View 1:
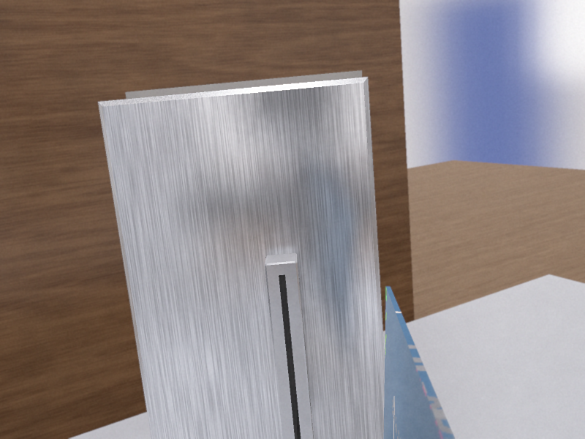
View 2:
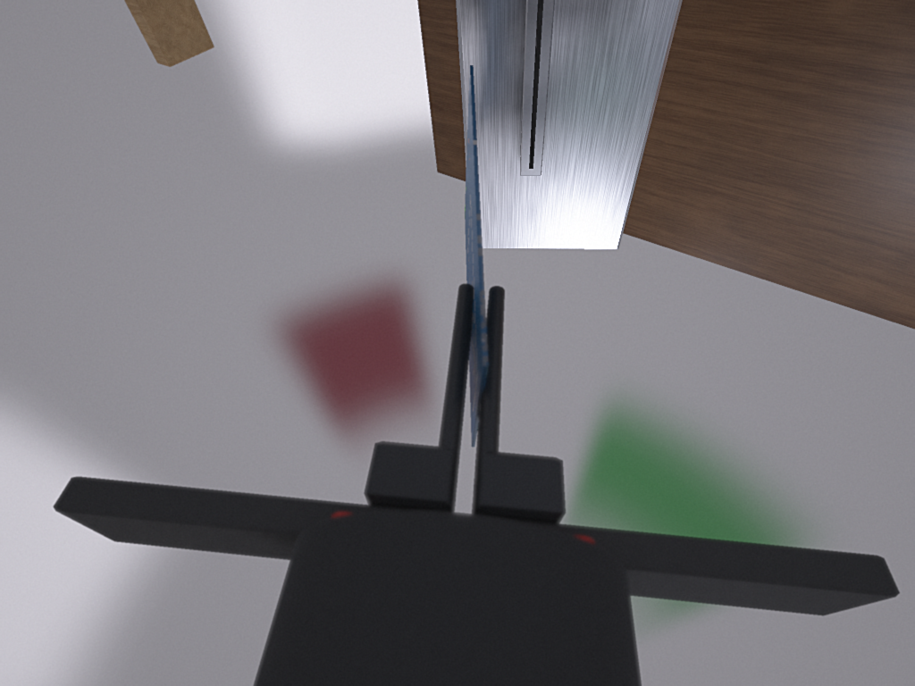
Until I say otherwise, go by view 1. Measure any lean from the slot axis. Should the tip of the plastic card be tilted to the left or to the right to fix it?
The tip should be tilted to the left.
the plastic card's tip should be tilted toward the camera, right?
yes
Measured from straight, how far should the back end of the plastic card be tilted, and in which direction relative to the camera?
11.4°, away from the camera
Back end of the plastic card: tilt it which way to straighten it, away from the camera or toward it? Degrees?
Away from the camera, 11.4°
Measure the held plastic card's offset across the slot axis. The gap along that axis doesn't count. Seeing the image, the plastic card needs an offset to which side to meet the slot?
The left
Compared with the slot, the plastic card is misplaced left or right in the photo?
Right
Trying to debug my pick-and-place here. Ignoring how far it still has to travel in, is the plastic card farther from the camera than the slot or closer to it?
Closer
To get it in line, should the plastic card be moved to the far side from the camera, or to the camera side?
To the far side from the camera, 2.7 mm.
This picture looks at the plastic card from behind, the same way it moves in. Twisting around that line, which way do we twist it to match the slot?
Counterclockwise.
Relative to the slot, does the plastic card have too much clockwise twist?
Yes.
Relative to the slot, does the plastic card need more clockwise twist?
No.
